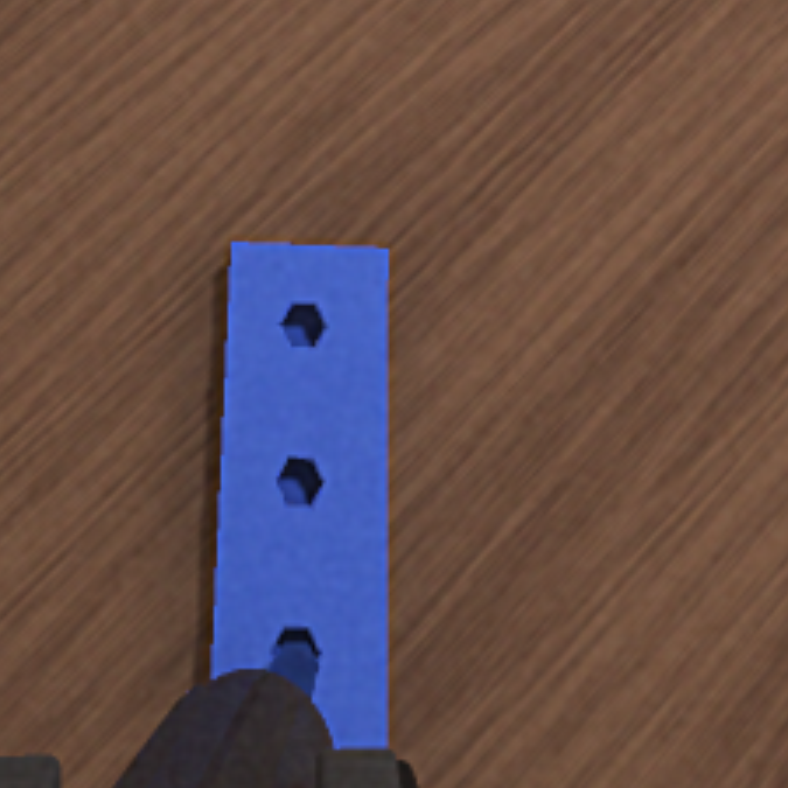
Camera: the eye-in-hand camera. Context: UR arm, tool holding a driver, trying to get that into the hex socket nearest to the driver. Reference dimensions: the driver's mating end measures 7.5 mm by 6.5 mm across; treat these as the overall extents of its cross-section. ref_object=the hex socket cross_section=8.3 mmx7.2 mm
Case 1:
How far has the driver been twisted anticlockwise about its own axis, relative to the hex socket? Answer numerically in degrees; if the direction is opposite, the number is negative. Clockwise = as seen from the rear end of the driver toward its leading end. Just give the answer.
3
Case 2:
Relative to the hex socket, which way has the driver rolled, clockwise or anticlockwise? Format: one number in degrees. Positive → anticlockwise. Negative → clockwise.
3
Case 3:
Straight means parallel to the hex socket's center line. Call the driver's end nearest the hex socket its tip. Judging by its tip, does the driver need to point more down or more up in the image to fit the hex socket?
up
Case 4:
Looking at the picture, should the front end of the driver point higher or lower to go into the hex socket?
higher
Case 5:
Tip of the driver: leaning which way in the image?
Right
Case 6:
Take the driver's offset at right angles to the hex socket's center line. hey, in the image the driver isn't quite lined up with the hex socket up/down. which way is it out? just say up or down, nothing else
up
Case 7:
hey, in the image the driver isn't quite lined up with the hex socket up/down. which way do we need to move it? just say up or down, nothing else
down
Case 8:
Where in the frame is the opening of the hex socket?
(295, 655)
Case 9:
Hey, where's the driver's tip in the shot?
(296, 666)
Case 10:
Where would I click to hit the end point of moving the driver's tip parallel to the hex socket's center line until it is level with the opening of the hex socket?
(295, 648)
